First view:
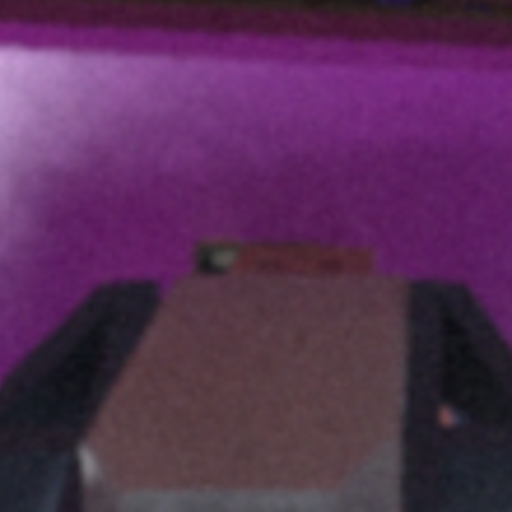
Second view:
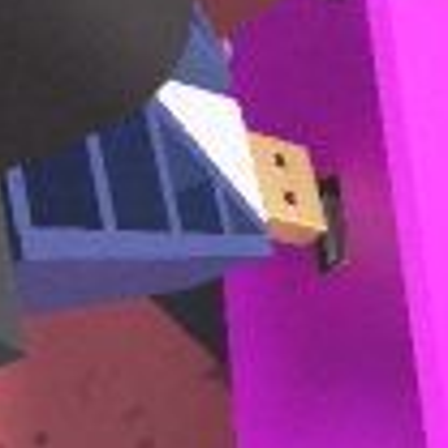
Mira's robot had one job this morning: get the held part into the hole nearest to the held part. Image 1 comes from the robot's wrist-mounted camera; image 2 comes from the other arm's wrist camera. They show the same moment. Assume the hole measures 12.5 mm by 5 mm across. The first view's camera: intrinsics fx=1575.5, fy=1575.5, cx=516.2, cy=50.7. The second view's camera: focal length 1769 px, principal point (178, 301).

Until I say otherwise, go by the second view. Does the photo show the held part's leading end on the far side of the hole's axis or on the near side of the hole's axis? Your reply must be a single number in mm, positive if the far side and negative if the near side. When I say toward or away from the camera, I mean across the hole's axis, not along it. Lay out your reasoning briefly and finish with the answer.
The second view: leading end at (305, 197), hole at (328, 223)
The first view: leading end at (306, 271), hole at (267, 272)
Let g be the gap along the axis, d the offset away from the second view's camera, and s the offset downward in the second view
s ≈ -1.9 mm
In the second view it looks 3.8 mm out along the axis: 0.76 g + 0.65 d = 3.8
In the first view it looks 0.0 mm out along the axis: 0.3 g - 0.69 d - 0.66 s = 0.0
Solving: g = 2.5 mm, d = 2.9 mm
Answer: +2.9
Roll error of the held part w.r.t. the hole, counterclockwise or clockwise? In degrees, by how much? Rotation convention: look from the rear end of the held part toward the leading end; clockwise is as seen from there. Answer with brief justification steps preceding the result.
Across its leading end, its midline runs from (295, 156) to (316, 239)
Matched to the hole, that would run from (297, 154) to (314, 240)
So it's rolled about 4° counterclockwise
Answer: Counterclockwise, 4 degrees
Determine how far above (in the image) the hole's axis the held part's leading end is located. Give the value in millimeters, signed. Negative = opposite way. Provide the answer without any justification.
+1.9
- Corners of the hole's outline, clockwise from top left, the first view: (197, 243), (338, 247), (335, 300), (194, 297)
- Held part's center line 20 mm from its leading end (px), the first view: (283, 348)
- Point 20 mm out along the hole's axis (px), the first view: (267, 351)
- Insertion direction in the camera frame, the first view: [-0.16, -0.17, 0.97]
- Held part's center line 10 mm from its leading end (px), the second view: (246, 181)
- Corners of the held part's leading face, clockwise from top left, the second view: (282, 165), (307, 147), (329, 230), (303, 247)
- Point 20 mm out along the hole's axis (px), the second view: (206, 174)
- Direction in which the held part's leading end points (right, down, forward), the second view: [0.75, 0.15, 0.64]
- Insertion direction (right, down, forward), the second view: [0.76, 0.26, 0.60]
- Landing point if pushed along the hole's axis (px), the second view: (320, 203)
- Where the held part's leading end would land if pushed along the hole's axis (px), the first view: (305, 262)
